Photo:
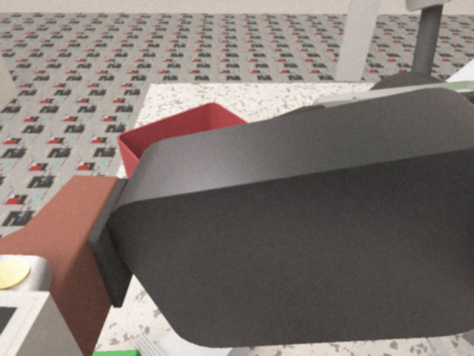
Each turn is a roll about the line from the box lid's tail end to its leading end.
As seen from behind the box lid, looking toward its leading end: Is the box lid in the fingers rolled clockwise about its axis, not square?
No

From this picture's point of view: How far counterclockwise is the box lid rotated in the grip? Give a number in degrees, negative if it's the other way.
16

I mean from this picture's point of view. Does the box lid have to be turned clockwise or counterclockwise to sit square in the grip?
Clockwise

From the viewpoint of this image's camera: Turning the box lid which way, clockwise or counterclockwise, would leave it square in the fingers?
Clockwise
